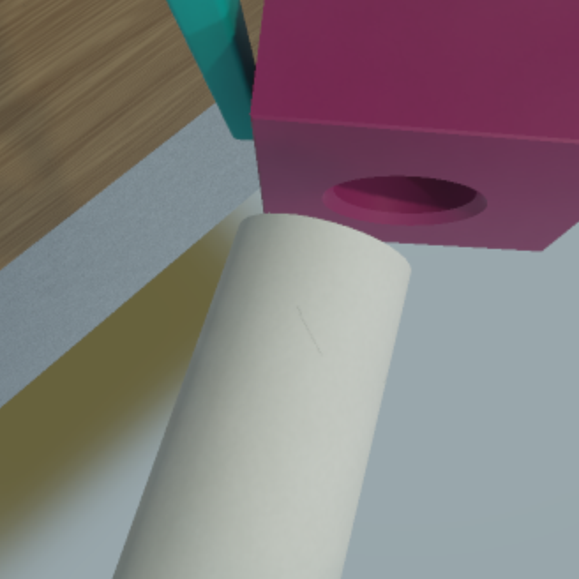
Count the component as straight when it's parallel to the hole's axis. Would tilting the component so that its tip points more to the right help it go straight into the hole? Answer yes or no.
no
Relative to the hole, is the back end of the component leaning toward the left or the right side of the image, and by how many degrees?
Toward the left side, 11.5 degrees
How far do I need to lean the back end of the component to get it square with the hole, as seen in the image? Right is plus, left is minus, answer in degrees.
11.5°
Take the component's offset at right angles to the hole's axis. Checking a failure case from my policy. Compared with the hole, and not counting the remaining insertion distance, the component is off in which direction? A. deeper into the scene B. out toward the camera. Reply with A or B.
B
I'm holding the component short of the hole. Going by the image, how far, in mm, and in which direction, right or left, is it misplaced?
12.4 mm, left
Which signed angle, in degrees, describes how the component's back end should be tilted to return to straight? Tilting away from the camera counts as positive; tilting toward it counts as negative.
+5.3°
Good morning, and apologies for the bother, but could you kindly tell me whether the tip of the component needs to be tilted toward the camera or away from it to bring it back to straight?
Toward
